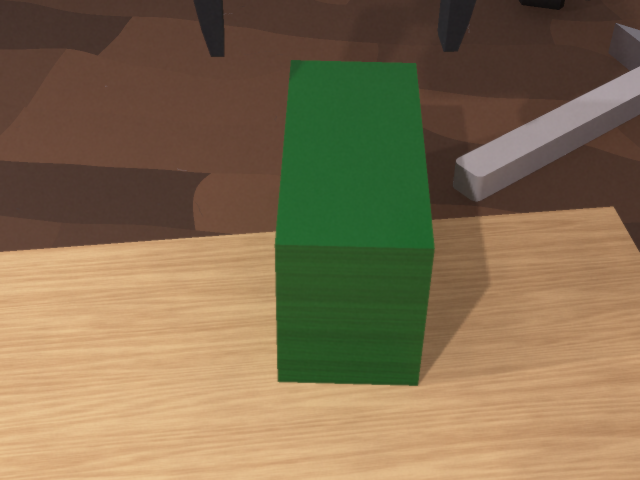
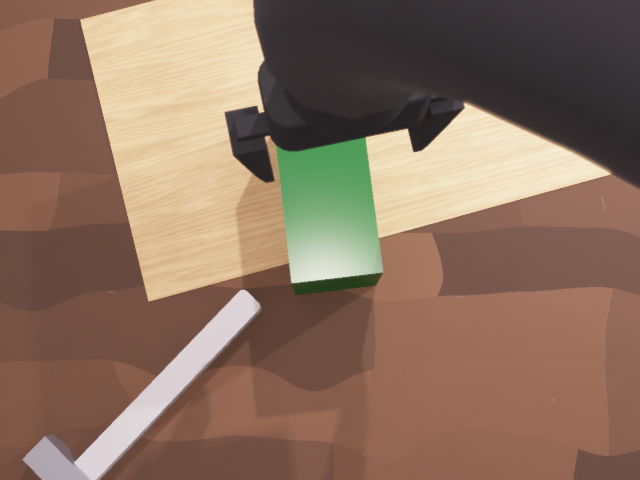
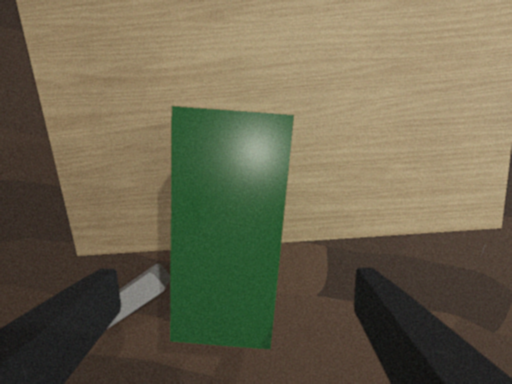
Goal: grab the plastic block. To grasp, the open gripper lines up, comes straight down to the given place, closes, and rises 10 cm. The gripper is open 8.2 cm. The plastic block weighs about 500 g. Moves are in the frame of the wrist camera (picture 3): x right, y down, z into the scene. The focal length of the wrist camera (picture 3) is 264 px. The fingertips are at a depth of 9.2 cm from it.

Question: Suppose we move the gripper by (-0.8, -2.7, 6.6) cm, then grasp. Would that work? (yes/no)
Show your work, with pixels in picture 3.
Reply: Open fingertips: (163, 203) and (300, 201)
Their height above the table: 5.1 cm
Way in: clear.
The fingers overlap it by 2.4 cm from their tips.
Width at the pads: 5.9 cm
Once gripped, the pads press on it about 5° from head-on.
Weight: about 500 g
Center of mass: (233, 217), 1.3 cm horizontally from the middle of where it's gripped
The pads can hold that.
Answer: yes

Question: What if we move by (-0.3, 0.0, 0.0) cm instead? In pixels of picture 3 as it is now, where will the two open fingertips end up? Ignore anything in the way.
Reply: (110, 288) and (345, 288)

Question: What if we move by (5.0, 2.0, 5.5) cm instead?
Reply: (259, 289) and (408, 288)

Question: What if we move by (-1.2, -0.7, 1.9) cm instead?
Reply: (114, 254) and (309, 253)
